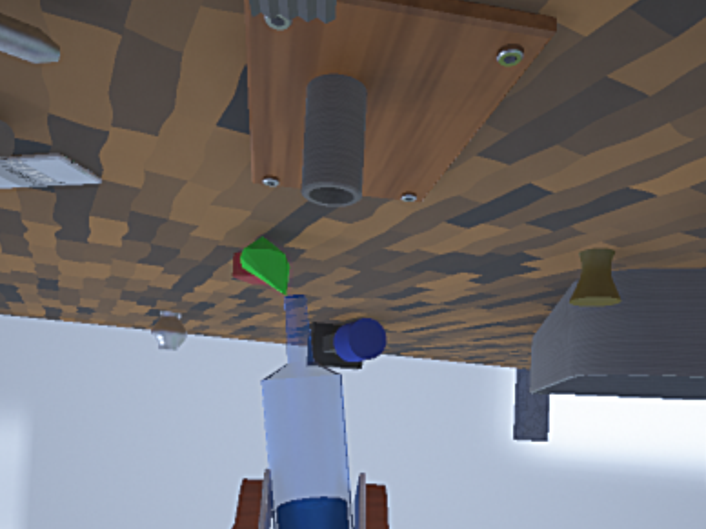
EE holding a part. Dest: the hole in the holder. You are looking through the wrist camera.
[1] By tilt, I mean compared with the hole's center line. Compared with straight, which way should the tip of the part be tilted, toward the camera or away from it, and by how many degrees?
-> Away from the camera, 3°
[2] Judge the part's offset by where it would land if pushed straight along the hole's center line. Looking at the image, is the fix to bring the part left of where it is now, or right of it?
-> The fix is to bring it right.
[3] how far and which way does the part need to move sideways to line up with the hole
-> 6.2 mm right
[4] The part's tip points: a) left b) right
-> a
